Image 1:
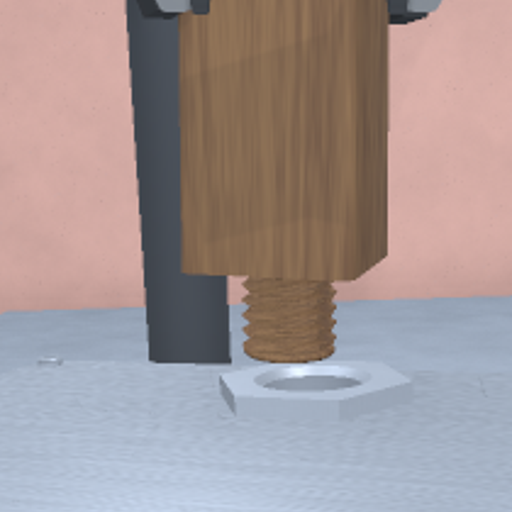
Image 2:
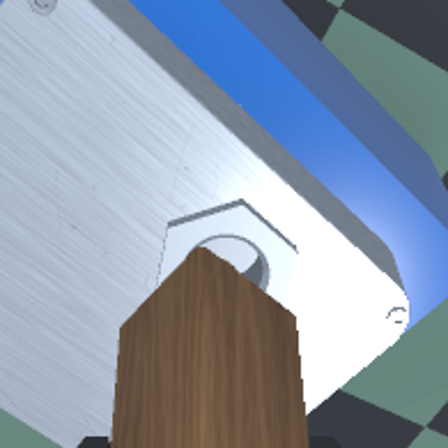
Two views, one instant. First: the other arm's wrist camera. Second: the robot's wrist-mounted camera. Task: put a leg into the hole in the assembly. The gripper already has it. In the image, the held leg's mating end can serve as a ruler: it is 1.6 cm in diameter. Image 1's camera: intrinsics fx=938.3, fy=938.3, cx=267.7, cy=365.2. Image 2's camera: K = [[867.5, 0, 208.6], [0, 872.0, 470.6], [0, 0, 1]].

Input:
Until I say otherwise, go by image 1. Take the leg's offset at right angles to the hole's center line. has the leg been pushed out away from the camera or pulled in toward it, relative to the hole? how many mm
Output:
pulled in toward the camera, 1.4 mm

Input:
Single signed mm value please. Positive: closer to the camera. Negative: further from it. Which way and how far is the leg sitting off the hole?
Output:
1.4

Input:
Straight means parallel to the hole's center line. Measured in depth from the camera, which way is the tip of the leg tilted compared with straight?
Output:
Away from the camera

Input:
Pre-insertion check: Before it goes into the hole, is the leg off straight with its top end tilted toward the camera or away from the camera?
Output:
Its top end is tilted 4° toward the camera.

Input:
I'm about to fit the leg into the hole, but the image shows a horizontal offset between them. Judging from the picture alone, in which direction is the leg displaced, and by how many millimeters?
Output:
Left, 3.8 mm.

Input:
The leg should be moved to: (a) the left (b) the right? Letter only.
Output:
b

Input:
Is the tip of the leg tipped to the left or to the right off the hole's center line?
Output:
Left

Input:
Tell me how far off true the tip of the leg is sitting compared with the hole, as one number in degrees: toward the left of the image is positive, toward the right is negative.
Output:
2°
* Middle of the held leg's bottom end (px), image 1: (289, 352)
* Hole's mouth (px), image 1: (312, 377)
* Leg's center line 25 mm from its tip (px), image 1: (289, 202)
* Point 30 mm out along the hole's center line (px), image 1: (307, 199)
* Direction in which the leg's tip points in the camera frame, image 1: [0.01, 0.96, 0.26]
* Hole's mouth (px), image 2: (225, 275)
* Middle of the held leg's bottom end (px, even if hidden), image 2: (207, 285)
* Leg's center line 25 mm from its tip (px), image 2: (208, 354)
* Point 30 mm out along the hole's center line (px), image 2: (227, 348)
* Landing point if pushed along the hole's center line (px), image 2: (207, 274)
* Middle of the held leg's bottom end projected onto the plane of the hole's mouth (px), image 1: (290, 380)

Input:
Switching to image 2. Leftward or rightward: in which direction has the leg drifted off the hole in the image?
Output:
Leftward

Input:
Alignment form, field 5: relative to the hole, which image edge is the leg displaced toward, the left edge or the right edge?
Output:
Left edge
